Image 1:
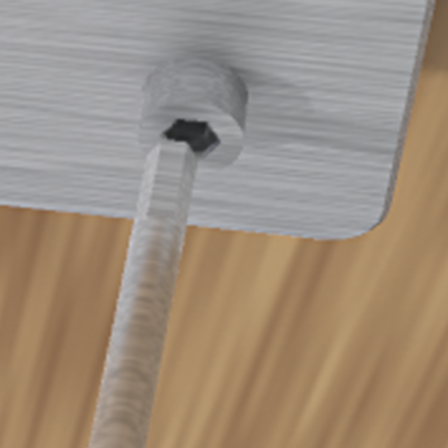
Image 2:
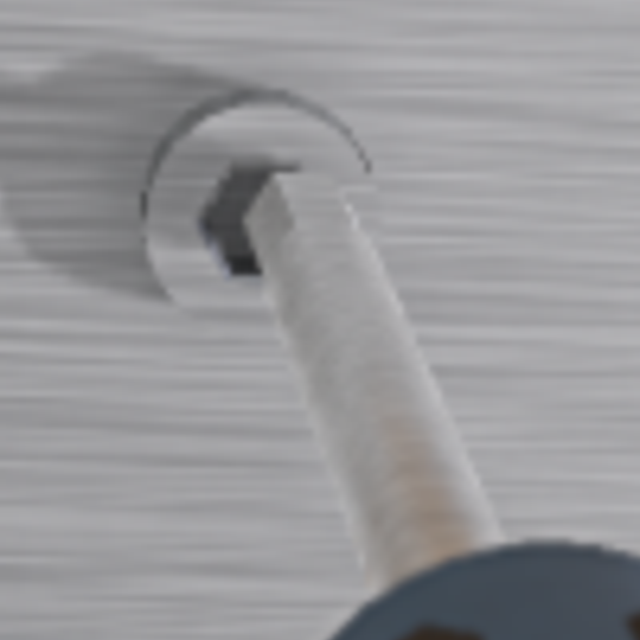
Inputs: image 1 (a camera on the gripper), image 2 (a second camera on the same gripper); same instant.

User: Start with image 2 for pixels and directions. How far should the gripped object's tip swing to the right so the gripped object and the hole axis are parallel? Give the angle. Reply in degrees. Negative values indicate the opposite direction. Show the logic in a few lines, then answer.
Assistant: Tip at (299, 219)
50 mm back along its center line: (443, 581)
If it were straight, that would be at (367, 448)
The difference has a component of 76.9 px to the right
At about 33.56 px/mm, that's 76.9 / 33.56 = 2.3 mm
Its back end leans asin(2.3 / 50) = 3° that way, so its tip points to the left
Answer: 3

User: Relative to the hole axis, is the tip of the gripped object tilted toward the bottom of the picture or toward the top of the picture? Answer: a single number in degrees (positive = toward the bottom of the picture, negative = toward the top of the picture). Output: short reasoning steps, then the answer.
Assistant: Tip at (299, 219)
50 mm back along its center line: (443, 581)
If it were straight, that would be at (367, 448)
The difference has a component of 134.8 px toward the bottom of the picture
At about 33.75 px/mm, that's 134.8 / 33.75 = 4.0 mm
Its back end leans asin(4.0 / 50) = 5° that way, so its tip points toward the top of the picture
Answer: -5

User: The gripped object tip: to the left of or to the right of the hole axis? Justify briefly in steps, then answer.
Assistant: Tip at (299, 219), hole at (263, 223)
Gap along the axis ≈ 1.7 mm
Pushed straight in, it lands at (297, 213)
Its miss has a component of 34.8 px to the right
Scale that way ≈ 26.29 px/mm
Offset = 34.8 / 26.29 = 1.3 mm
Answer: Right

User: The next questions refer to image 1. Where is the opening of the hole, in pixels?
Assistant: (190, 138)

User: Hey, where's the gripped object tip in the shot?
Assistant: (173, 155)

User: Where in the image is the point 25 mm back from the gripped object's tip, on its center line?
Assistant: (132, 368)

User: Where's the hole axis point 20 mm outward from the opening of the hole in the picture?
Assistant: (170, 319)

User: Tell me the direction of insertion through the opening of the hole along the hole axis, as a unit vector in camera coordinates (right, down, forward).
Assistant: [0.16, -0.77, 0.62]

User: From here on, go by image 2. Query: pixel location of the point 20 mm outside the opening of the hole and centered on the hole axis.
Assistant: (282, 302)

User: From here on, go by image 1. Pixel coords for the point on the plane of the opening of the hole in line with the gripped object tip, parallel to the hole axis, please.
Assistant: (174, 140)

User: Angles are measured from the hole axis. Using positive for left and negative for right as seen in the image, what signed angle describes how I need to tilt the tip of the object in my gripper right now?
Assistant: 3°

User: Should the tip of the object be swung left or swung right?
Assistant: It should be swung left.

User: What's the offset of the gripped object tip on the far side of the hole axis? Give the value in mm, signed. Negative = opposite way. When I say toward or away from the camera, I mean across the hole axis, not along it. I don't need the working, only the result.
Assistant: 0.4

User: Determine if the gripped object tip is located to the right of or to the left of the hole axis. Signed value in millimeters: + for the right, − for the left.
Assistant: -1.3

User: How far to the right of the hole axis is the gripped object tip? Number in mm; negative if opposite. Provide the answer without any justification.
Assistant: -1.3
